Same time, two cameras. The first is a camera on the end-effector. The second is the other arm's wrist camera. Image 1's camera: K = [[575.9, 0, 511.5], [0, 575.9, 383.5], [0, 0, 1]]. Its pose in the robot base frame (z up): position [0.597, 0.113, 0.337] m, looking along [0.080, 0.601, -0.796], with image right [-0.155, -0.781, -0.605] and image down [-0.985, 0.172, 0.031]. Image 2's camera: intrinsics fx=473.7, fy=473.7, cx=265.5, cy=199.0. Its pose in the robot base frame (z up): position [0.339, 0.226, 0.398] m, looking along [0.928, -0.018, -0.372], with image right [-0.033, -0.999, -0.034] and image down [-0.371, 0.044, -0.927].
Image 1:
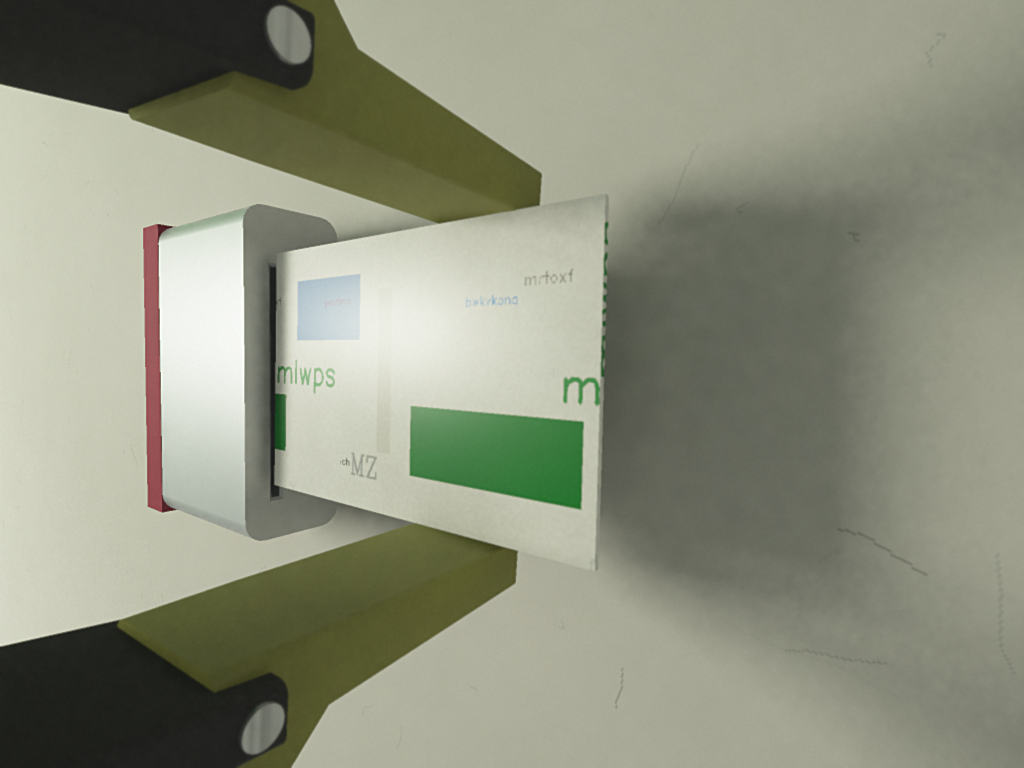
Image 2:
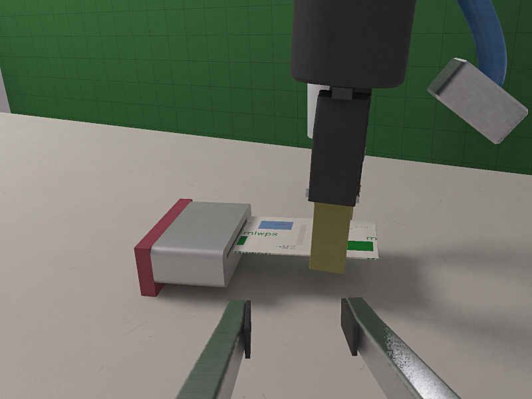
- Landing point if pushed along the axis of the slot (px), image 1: (271, 369)
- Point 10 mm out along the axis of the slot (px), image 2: (253, 237)
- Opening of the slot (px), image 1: (276, 382)
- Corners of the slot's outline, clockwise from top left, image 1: (271, 267), (279, 268), (280, 495), (272, 496)
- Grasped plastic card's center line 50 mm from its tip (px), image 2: (319, 236)
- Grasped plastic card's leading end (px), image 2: (242, 232)
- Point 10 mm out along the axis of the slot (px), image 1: (300, 384)
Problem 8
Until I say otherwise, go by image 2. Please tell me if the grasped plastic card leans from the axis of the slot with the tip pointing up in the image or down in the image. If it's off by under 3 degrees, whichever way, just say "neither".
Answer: neither
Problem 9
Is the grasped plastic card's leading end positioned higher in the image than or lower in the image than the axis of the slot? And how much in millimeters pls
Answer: Higher, 2.5 mm
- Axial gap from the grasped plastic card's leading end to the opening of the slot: 2.4 mm
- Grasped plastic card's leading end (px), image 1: (277, 370)
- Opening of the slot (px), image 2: (238, 236)
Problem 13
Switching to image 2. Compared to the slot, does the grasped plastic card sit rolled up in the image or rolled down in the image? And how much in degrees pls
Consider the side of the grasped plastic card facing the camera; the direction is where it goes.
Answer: Up, 1 degree
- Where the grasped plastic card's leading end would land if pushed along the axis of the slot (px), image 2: (239, 232)
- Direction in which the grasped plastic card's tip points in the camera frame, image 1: [-0.79, -0.04, 0.61]
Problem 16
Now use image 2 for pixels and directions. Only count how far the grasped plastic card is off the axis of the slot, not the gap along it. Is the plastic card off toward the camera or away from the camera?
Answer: away from the camera
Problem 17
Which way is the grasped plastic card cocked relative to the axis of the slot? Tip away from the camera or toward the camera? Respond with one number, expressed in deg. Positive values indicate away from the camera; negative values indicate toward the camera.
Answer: 0
